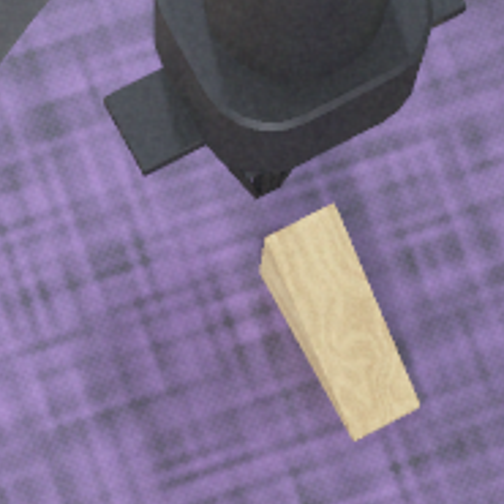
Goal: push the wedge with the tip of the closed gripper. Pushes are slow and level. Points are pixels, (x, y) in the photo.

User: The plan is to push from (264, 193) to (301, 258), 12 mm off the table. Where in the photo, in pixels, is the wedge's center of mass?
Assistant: (328, 304)

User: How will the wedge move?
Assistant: It slides along with almost no turn.
